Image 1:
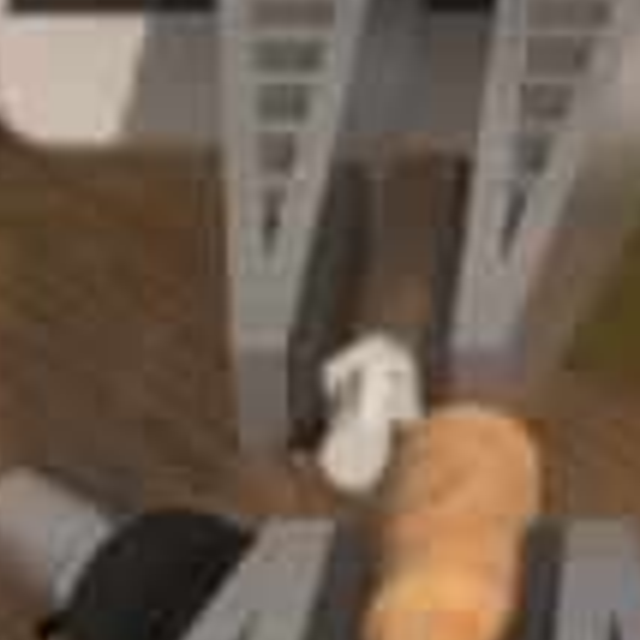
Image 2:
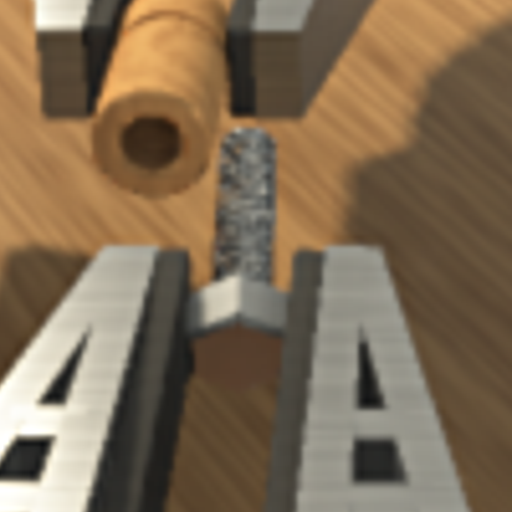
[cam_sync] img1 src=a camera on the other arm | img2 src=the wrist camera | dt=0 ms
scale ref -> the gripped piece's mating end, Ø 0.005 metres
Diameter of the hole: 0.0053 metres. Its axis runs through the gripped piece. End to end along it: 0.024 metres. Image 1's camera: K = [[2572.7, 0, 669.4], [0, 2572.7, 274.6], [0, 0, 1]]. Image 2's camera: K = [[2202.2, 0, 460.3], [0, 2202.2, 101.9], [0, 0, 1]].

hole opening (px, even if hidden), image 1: x=468, y=466
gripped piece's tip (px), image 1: x=354, y=458
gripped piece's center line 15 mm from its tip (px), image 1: x=370, y=406
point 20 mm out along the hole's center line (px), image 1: x=486, y=341
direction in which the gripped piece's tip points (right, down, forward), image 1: [0.04, 0.20, -0.98]
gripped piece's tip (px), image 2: x=248, y=147
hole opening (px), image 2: x=151, y=146
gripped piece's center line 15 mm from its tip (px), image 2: x=242, y=274
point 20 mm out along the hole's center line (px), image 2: x=120, y=269
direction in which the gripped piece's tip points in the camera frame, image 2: [-0.04, -0.65, 0.76]
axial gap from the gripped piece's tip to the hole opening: 1 mm
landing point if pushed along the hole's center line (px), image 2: x=249, y=143
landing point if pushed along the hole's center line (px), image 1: x=353, y=462
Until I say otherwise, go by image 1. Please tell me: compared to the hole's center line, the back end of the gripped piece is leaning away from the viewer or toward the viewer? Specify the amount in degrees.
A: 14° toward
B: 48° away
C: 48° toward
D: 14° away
D
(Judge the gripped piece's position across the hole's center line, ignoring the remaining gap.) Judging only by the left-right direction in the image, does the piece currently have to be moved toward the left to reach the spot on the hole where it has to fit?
No
